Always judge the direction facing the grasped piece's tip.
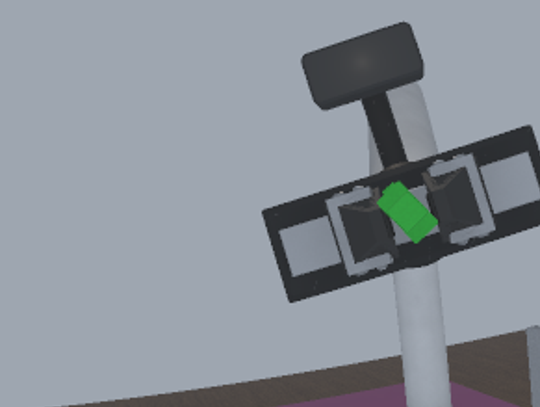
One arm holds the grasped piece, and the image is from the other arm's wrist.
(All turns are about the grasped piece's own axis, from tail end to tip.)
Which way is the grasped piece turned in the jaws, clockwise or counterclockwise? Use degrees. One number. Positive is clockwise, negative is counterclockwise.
-27
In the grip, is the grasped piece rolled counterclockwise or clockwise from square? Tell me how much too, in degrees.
27° counterclockwise
